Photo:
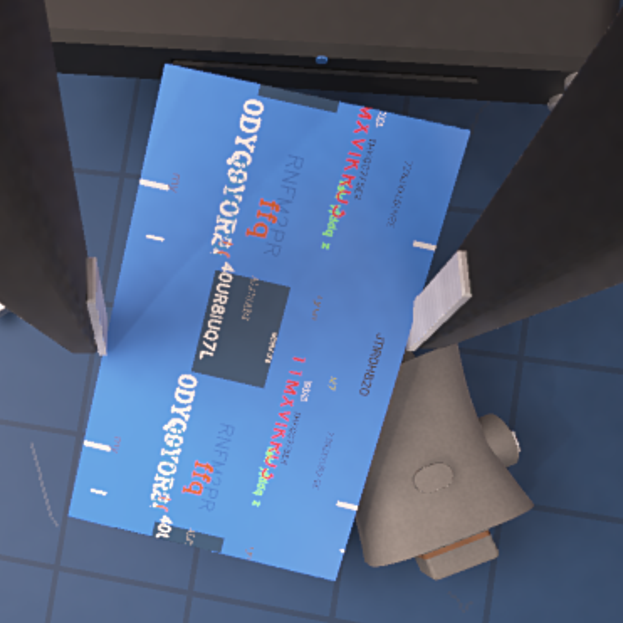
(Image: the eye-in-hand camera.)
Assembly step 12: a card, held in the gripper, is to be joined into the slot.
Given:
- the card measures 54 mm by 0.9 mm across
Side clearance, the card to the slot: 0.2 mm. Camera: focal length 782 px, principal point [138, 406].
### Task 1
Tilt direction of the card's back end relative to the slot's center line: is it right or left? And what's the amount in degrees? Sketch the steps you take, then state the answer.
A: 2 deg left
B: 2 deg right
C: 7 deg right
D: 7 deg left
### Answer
Leading end at [316, 96]
50 mm back along its center line: [245, 373]
If it were straight, that would be at [278, 380]
The difference has a component of 35.0 px left
At about 5.65 px/mm, that's 35.0 / 5.65 = 6.2 mm
Its back end leans asin(6.2 / 50) = 7° that way, so its leading end points right
Answer: D

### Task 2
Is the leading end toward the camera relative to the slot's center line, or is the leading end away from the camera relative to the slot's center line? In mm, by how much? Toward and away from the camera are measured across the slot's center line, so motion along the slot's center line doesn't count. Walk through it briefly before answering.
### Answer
Leading end at [316, 96], slot at [320, 70]
Gap along the axis ≈ 8.0 mm
Pushed straight in, it lands at [322, 52]
Its miss has a component of 17.7 px toward the camera
Scale that way ≈ 2.95 px/mm
Offset = 17.7 / 2.95 = 6.0 mm
Answer: 6.0 mm toward

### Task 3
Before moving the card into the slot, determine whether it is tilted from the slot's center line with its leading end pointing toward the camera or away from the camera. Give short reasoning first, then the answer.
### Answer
If it were straight, the card would be seen about 64° from end-on
It's seen about 79° from end-on
Its back end leans 79 - 64 = 15° away from the camera, so its leading end points toward the camera
Answer: toward

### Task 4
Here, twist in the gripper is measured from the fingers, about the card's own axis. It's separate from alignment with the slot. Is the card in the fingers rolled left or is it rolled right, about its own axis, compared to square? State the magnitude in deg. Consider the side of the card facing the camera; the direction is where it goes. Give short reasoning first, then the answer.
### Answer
Across its leading end, its midline runs from [173, 65] to [462, 128]
Square in the fingers, that would run from [172, 63] to [458, 130]
So it's rolled about 4° left
Answer: 4 deg left

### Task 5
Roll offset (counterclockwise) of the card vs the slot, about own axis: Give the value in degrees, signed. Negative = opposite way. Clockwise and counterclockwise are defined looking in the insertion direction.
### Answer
-7

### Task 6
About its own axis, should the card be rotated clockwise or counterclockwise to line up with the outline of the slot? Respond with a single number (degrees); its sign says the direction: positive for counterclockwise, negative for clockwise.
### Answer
7

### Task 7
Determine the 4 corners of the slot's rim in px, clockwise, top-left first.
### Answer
[178, 60], [471, 77], [469, 81], [179, 63]

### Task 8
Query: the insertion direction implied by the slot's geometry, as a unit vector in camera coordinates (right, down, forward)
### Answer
[0.14, -0.99, 0.06]

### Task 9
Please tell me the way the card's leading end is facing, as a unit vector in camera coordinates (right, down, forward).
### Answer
[0.22, -0.95, -0.22]

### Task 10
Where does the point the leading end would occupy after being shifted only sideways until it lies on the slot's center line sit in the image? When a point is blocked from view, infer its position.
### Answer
[314, 112]
